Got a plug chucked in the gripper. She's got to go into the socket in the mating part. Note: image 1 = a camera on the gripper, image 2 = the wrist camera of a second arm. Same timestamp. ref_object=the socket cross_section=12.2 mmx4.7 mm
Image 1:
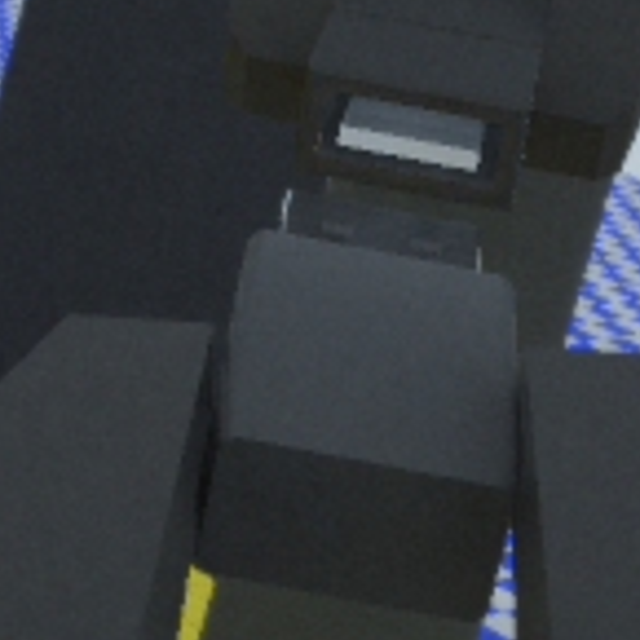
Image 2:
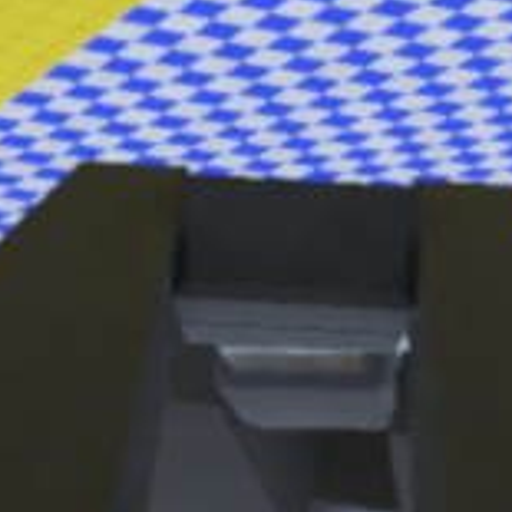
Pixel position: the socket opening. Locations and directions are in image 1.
(409, 139)

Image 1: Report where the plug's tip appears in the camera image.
(376, 240)

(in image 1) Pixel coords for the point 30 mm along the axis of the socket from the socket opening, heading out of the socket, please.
(354, 311)

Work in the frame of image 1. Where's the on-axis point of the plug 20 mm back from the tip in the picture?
(367, 364)

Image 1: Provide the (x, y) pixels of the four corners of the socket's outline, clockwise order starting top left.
(326, 90), (504, 124), (492, 189), (315, 155)

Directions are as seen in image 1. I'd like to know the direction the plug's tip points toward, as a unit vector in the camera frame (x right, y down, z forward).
[0.00, -0.20, 0.98]

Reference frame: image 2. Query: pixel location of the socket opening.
(294, 295)

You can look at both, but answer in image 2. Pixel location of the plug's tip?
(292, 324)

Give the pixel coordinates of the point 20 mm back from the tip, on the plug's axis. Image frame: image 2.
(308, 360)

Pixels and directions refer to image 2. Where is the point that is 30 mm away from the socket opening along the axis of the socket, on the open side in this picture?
(291, 339)

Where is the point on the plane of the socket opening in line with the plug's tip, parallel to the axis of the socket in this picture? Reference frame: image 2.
(294, 295)

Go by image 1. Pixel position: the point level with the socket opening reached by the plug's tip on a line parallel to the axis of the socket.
(409, 139)

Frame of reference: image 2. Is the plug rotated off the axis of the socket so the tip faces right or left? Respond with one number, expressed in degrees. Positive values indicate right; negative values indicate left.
-5

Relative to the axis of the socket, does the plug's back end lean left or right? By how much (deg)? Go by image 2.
5° right

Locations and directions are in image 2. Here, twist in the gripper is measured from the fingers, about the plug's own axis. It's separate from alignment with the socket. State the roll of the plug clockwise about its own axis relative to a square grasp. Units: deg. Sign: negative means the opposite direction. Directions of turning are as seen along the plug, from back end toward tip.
7

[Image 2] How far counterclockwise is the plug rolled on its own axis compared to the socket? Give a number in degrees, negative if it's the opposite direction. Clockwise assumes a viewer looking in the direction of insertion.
-2

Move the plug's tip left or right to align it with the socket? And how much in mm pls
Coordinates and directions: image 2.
0 mm

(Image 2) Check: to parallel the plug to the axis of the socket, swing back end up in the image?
yes

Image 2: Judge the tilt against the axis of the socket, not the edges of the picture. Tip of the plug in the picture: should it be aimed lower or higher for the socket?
lower

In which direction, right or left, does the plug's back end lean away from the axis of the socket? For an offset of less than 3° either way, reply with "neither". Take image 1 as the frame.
right

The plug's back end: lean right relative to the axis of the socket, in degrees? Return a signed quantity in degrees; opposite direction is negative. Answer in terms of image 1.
4
